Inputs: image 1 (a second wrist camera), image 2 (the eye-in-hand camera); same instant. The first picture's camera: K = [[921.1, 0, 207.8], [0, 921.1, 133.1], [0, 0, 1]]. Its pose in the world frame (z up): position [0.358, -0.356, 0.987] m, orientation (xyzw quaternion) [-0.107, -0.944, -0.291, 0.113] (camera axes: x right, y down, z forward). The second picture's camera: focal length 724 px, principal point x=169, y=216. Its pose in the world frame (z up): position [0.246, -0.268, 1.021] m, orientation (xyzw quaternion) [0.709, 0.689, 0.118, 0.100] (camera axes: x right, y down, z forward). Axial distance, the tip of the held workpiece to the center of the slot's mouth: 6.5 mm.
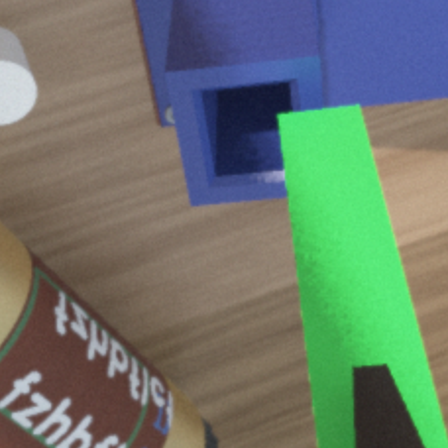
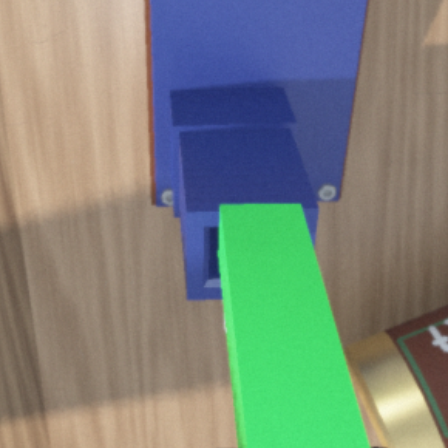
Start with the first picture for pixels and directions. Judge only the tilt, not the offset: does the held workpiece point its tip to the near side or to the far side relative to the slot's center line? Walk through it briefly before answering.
If it were straight, the held workpiece would be seen about 37° from end-on
It's seen about 35° from end-on
Its back end leans 37 - 35 = 2° to the near side, so its tip points to the far side
Final answer: Far side

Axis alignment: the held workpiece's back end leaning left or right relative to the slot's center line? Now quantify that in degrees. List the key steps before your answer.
Tip at x=321, y=149
50 mm back along its center line: x=353, y=323
If it were straight, that would be at x=346, y=331
The difference has a component of 7.9 px right
At about 6.2 px/mm, that's 7.9 / 6.2 = 1.3 mm
Its back end leans asin(1.3 / 50) = 1° that way, so its tip points left
Final answer: 1° right

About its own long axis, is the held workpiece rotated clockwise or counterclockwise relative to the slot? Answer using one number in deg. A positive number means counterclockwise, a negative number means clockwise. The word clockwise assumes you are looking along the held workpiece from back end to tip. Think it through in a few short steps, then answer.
Across its tip, its midline runs from x=286, y=153 to x=356, y=145
Matched to the slot, that would run from x=286, y=153 to x=356, y=145
So it's rolled about 0°
Final answer: 0
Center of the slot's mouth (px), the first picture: x=251, y=135
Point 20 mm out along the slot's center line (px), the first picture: x=253, y=195
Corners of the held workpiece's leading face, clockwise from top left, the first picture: x=282, y=115, x=354, y=107, x=358, y=181, x=290, y=189
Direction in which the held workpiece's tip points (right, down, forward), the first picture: [0.00, -0.55, 0.83]
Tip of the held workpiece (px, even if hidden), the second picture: x=258, y=228
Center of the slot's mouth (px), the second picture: x=250, y=256
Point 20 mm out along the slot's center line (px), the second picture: x=259, y=303
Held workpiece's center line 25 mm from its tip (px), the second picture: x=269, y=288
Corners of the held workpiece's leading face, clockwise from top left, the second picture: x=223, y=205, x=296, y=204, x=291, y=249, x=222, y=250
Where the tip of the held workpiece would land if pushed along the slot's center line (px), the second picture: x=255, y=214
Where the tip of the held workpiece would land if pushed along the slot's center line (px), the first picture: x=319, y=131

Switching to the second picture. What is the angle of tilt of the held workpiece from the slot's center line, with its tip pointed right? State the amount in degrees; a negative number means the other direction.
1

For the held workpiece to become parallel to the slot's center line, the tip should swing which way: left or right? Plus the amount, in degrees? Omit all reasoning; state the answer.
1° left
